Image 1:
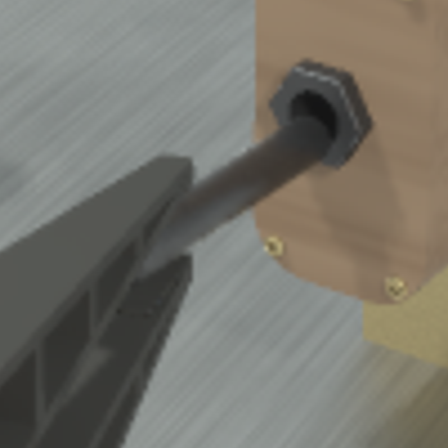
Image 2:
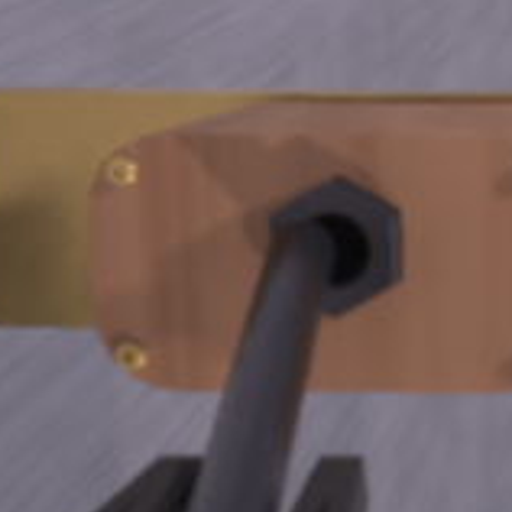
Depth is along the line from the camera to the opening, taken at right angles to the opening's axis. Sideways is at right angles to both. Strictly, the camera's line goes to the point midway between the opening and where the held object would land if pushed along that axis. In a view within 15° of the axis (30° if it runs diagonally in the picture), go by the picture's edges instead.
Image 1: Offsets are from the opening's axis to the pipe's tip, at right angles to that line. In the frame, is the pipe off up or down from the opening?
down
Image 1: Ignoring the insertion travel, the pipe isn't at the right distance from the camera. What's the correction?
Bring it closer to the camera.
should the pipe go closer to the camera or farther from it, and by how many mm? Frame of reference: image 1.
closer to the camera, 3 mm
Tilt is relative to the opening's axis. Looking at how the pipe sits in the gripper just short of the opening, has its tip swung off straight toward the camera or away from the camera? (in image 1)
Its tip has swung 16.9° away from the camera.
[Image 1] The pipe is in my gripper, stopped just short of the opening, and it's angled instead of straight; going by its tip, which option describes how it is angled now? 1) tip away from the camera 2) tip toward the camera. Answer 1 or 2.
1
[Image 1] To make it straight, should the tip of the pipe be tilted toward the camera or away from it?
The tip should be tilted 16.9° toward the camera.
